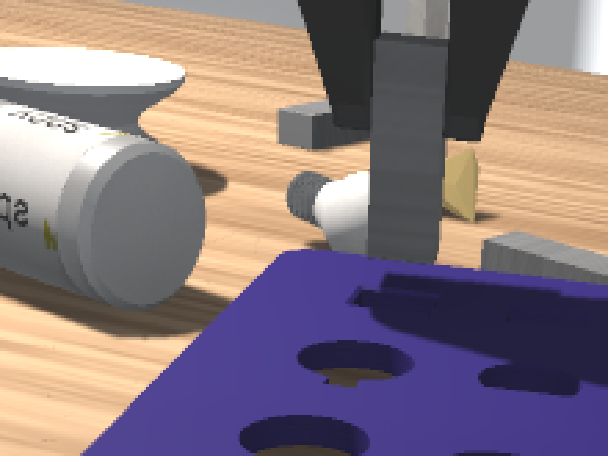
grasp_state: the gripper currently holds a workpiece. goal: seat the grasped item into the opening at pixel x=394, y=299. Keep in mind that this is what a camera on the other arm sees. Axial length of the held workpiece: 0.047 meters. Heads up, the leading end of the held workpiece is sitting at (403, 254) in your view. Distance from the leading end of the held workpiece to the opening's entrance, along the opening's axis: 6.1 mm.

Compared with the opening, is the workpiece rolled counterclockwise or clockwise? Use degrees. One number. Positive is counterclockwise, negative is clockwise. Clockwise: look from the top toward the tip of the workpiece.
3

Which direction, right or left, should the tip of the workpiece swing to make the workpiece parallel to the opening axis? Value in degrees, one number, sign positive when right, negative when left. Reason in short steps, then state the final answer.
Tip at (403, 254)
30 mm back along its center line: (410, 120)
If it were straight, that would be at (410, 120)
The difference has a component of 0.0 px right
At about 4.52 px/mm, that's 0.0 / 4.52 = 0.0 mm
Its top leans asin(0.0 / 30) = 0° that way
=> 0

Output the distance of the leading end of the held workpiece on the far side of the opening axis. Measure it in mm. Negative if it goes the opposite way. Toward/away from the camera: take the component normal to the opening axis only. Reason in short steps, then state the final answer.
Tip at (403, 254), opening at (394, 299)
Gap along the axis ≈ 6.1 mm
Pushed straight in, it lands at (402, 280)
Its miss has a component of 19.4 px to the far side
Scale that way ≈ 1.28 px/mm
Offset = 19.4 / 1.28 = 15.2 mm
=> 15.2
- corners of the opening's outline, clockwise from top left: (362, 285), (438, 294), (428, 313), (349, 303)
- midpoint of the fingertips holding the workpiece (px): (409, 130)
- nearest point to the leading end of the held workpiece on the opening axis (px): (395, 272)
